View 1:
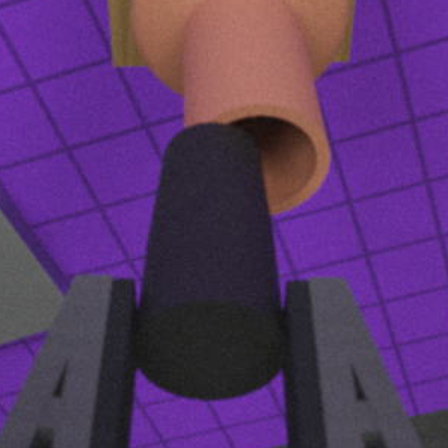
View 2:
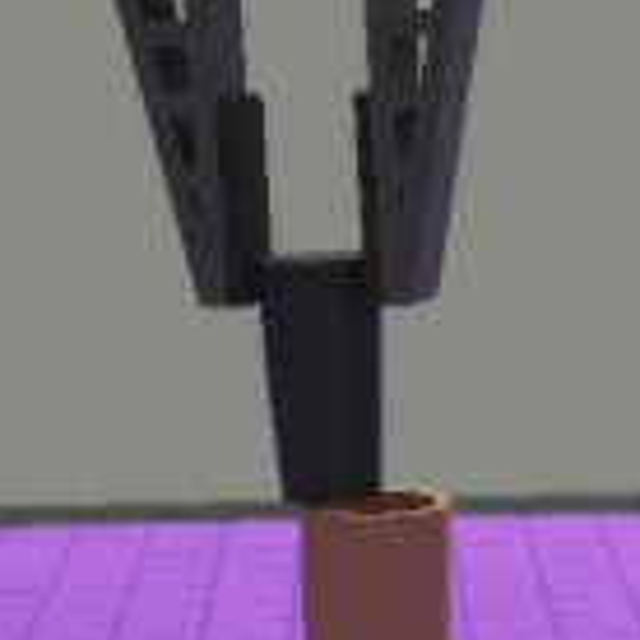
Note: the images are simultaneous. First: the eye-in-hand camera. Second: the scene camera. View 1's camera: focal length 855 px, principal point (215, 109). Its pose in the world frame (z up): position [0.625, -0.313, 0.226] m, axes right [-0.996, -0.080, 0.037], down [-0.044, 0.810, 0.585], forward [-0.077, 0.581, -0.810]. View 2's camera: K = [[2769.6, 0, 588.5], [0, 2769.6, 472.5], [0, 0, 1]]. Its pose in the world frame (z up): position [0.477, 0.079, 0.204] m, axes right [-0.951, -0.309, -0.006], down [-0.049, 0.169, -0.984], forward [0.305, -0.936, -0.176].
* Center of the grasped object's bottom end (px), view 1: (212, 161)
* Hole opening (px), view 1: (257, 163)
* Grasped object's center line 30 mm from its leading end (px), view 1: (209, 346)
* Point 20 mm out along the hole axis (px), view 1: (271, 275)
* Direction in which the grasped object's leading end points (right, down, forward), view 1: [0.00, -0.58, 0.81]
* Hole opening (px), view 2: (375, 502)
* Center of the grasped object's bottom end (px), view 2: (332, 496)
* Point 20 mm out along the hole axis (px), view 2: (372, 346)
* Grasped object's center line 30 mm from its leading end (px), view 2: (318, 262)
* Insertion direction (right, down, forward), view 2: [0.01, 0.98, 0.18]
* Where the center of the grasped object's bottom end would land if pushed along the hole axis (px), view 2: (332, 499)
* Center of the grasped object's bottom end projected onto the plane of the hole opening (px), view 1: (211, 159)
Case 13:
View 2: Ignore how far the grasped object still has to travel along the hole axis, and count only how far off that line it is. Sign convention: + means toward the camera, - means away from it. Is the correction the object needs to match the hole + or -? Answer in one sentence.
The correction is +.
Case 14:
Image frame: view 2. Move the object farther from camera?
No
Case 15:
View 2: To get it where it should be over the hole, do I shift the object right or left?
right
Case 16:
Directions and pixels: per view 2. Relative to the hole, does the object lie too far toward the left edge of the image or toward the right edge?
It lies too far toward the left edge.
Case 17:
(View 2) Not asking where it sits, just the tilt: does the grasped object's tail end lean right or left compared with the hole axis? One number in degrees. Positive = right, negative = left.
-2
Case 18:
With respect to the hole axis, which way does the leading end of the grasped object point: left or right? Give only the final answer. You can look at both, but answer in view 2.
Right
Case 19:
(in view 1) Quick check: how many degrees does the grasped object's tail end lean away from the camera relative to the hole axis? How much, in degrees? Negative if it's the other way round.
0
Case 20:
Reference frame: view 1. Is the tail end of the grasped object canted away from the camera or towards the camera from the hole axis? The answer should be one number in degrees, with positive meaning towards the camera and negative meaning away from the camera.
0
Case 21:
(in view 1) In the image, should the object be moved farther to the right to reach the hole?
Yes
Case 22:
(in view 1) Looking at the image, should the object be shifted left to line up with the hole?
No
